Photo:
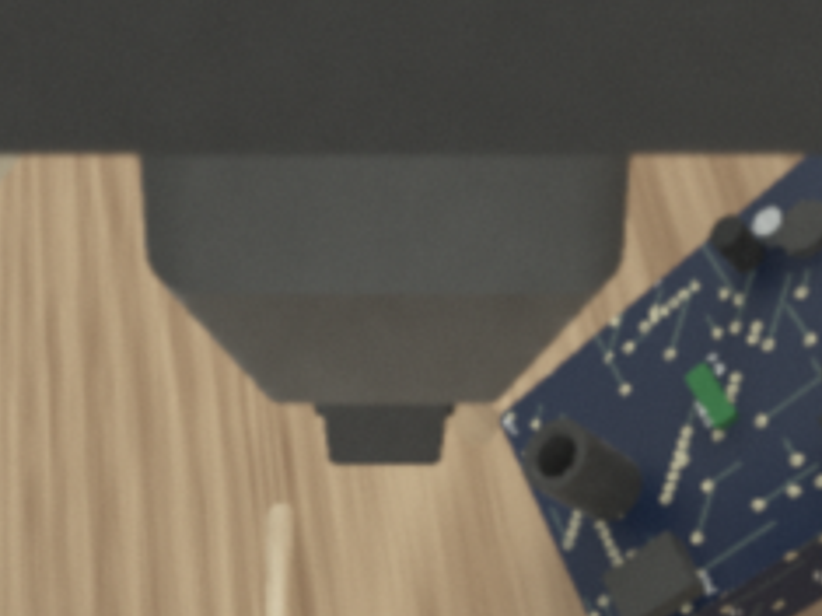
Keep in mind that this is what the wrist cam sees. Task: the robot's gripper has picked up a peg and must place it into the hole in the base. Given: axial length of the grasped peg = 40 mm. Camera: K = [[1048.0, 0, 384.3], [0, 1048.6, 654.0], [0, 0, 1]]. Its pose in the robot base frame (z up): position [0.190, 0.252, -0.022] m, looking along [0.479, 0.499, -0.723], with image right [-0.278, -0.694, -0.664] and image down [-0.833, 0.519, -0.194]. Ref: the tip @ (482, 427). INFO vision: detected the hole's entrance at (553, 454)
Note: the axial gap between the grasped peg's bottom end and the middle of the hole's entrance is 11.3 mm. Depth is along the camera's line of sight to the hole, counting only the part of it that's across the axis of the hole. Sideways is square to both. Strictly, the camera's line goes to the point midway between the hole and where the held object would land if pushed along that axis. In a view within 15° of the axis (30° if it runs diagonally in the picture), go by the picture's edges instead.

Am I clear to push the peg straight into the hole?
Not yet. Tilt the peg's back end 8 degrees down in the image and 11 degrees away from the camera, pivoting on its tip. Move the peg 1.7 mm up in the image and 2.6 mm toward the camera. Then push it straight in.
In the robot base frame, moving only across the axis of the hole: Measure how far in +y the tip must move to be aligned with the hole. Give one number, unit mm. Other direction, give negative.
-2.6
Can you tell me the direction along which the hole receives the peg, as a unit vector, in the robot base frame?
[0.00, 0.00, -1.00]
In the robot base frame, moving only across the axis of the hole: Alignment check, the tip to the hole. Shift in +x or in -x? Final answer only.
-x
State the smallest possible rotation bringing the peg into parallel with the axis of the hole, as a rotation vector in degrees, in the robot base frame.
[-12, 6, 0]
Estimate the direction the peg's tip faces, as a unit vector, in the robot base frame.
[0.11, 0.21, -0.97]
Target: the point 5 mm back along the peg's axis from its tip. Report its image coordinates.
(465, 410)
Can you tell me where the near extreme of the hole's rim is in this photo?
(569, 463)
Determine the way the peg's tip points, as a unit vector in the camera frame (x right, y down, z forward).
[0.47, 0.21, 0.86]
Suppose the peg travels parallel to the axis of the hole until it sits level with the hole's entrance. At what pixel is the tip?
(533, 457)
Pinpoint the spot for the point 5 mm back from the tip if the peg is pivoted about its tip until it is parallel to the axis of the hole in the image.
(456, 412)
